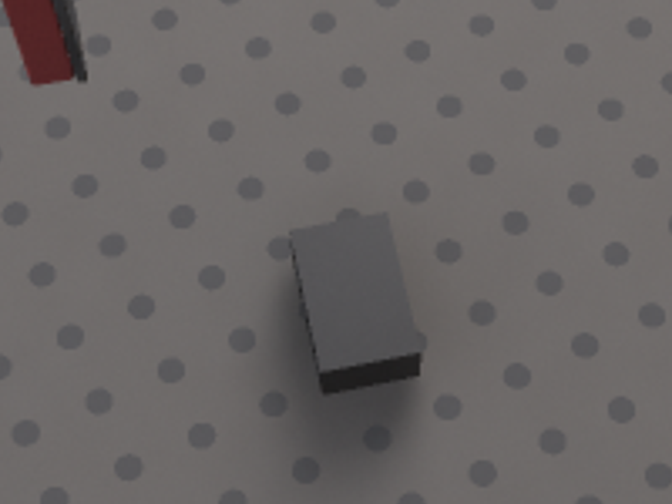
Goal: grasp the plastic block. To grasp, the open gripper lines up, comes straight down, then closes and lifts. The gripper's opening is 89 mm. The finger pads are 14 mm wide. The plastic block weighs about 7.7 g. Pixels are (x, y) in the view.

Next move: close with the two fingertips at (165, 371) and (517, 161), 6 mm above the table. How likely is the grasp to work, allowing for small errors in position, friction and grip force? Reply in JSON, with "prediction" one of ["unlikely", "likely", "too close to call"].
{"prediction": "likely"}
